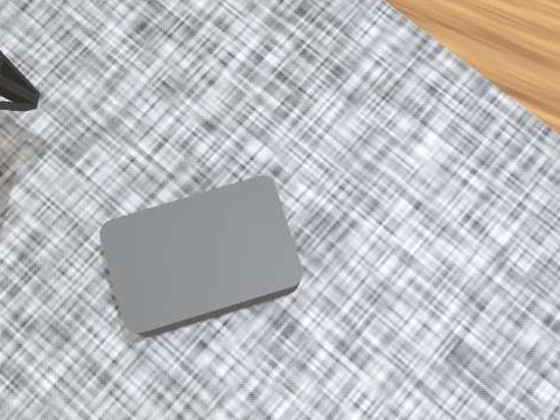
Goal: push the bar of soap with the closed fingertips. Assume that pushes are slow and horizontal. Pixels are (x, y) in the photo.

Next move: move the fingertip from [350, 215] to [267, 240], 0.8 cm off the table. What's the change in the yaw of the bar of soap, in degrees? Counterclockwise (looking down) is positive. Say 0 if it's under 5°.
0
